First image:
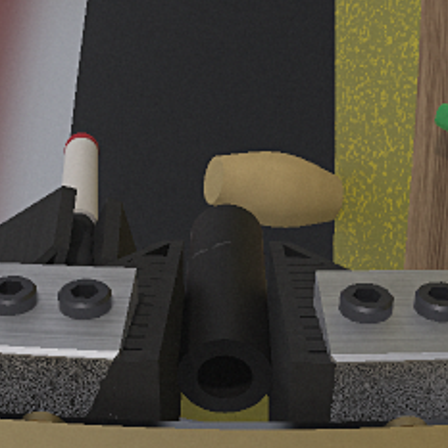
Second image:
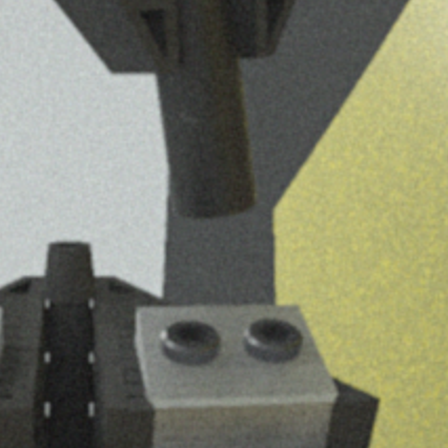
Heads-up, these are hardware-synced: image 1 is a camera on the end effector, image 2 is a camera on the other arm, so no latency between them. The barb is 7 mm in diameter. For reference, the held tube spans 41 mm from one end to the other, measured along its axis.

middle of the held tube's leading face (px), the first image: (226, 235)
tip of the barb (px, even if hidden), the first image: (75, 299)
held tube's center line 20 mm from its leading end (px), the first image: (225, 295)
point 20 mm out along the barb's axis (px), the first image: (73, 365)
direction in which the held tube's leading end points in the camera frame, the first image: [-0.02, -0.35, 0.94]
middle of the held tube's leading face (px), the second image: (215, 209)
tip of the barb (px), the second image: (69, 244)
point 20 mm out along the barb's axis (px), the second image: (69, 84)
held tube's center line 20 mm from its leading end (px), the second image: (198, 76)
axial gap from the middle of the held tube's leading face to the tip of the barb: 1 mm
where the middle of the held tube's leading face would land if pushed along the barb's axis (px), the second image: (215, 216)
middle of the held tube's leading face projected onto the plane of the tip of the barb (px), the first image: (225, 232)
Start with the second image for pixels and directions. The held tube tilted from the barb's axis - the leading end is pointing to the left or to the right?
right
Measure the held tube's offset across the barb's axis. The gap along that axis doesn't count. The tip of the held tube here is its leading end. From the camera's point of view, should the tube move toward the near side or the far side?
Toward the near side.
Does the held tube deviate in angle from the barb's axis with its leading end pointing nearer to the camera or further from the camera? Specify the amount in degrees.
further, 3°
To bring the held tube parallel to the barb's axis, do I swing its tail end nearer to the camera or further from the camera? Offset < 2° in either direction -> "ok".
further
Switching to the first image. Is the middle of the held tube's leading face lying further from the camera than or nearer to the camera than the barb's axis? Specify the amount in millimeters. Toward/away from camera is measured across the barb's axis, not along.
nearer, 10 mm
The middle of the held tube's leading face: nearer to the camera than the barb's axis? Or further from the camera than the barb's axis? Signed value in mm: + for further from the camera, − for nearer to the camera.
-10
